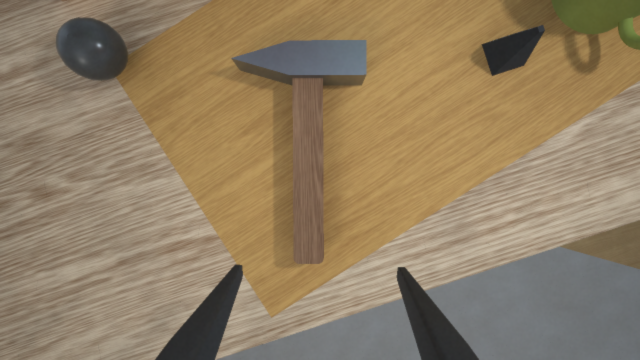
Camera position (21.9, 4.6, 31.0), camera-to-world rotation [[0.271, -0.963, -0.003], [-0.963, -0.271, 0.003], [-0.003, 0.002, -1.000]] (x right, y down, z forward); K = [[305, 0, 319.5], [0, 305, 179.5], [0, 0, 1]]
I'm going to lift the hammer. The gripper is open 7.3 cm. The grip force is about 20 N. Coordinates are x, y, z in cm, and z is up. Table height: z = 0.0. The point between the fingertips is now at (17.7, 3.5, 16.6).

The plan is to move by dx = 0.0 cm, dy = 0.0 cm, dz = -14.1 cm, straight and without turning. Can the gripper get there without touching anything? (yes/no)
yes
